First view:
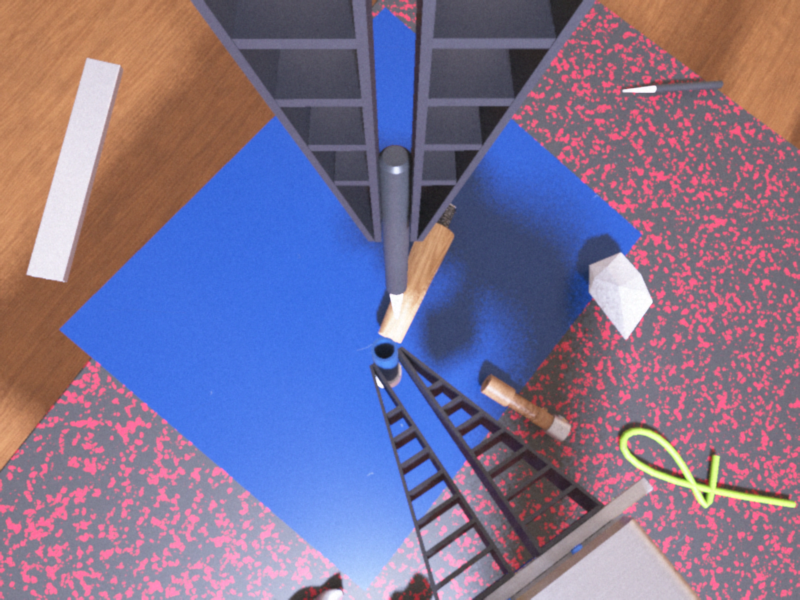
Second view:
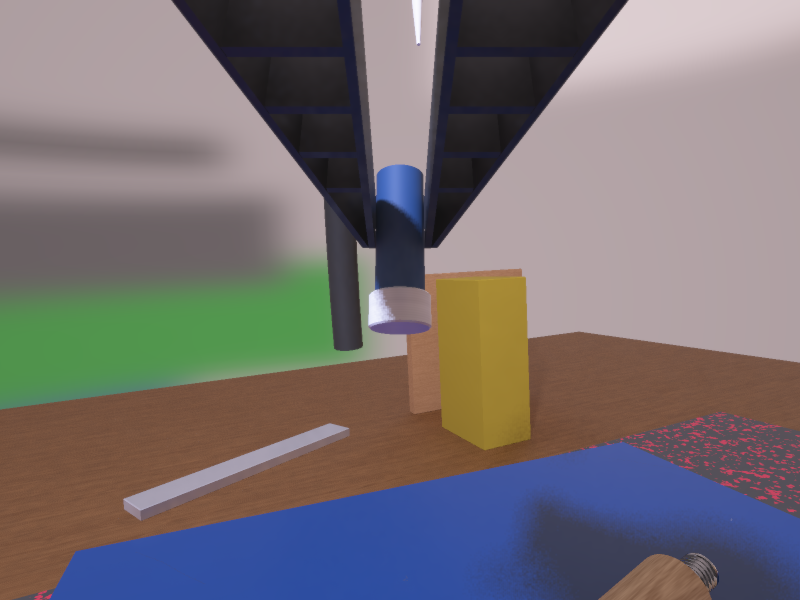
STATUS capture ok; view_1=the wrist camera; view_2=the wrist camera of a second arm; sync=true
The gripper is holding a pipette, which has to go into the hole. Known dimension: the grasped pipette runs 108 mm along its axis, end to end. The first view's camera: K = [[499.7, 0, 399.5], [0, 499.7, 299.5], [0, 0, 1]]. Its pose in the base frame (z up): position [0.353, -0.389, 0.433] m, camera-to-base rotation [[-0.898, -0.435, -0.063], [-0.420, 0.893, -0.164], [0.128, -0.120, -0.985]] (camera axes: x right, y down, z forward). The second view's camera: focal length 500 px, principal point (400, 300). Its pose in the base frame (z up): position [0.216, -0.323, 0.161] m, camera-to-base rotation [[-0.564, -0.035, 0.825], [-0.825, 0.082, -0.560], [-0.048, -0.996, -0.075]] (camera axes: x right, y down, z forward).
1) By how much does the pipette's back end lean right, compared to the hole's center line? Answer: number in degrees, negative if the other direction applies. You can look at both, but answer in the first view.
1

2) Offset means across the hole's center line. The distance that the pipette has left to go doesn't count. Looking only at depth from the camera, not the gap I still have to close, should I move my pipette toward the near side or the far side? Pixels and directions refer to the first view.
Toward the far side.

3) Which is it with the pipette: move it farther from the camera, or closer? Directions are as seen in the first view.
Move it farther from the camera, 1.3 mm.

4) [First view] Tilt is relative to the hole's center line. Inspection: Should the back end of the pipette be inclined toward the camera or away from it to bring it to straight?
The back end should be inclined 4° away from the camera.

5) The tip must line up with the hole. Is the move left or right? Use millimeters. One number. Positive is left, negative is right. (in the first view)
6.9

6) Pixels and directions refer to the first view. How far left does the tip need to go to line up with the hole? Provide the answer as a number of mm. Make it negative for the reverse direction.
6.9
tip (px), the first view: (396, 317)
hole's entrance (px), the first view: (384, 349)
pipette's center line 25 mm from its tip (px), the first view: (396, 295)
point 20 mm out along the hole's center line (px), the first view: (382, 334)
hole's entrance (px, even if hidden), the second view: (399, 176)
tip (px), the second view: (418, 44)
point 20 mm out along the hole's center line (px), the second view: (399, 115)
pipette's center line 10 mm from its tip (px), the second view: (417, 15)
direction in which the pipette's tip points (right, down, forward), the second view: [0.02, 0.98, -0.20]
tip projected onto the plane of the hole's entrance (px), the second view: (420, 168)
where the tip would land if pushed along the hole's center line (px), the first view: (398, 350)
